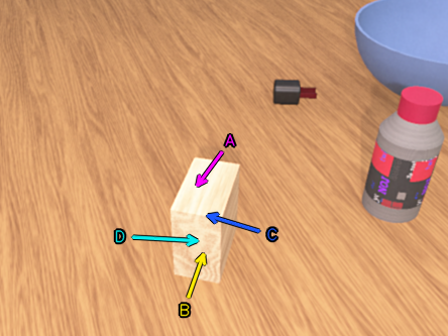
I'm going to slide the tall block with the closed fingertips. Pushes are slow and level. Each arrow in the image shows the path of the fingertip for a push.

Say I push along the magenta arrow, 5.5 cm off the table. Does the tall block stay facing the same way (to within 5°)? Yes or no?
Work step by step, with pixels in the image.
The push goes from [221, 152] to [197, 184].
In the image, it goes mostly down.
The center of mass is at [206, 219]. Projected to the push's height, it's at [206, 196].
The push's line passes left of the center of mass.
Pushing down, left of the center of mass, turns it counterclockwise.
Answer: No
